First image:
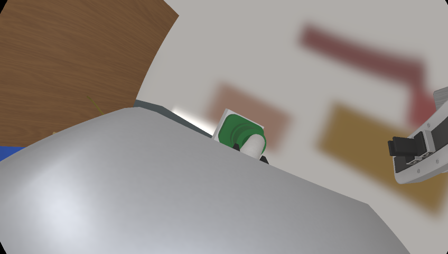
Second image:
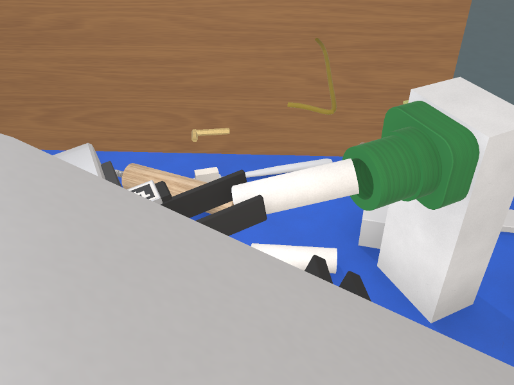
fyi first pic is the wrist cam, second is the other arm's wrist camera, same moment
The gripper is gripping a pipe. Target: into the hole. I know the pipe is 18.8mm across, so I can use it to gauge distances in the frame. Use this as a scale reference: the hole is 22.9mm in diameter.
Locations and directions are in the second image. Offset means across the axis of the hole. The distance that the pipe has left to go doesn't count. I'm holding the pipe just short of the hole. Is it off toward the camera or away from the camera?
It's off toward the camera.
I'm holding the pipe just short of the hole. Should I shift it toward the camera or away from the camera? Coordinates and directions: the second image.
I should shift it away from the camera.
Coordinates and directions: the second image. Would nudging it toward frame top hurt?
Yes
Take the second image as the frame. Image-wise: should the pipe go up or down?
Down
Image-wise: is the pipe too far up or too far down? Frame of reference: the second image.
Too far up
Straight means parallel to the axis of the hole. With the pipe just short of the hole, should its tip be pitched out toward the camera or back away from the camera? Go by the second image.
Back away from the camera
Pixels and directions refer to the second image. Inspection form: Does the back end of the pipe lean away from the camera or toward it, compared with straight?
The back end leans 26° away from the camera.
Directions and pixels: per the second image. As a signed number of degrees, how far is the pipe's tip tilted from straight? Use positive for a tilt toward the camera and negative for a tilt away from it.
+26°
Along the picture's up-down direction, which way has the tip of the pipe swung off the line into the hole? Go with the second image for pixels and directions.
Downward
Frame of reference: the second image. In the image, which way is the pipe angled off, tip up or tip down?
Tip down
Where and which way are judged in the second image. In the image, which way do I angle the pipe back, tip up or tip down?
Tip up
